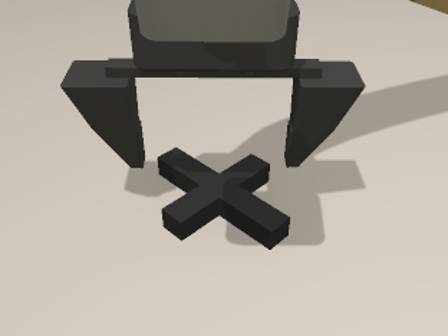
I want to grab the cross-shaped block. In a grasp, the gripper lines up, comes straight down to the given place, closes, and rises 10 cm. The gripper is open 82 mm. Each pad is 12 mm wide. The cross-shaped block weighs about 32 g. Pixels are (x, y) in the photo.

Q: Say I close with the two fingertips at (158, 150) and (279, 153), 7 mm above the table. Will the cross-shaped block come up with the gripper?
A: No
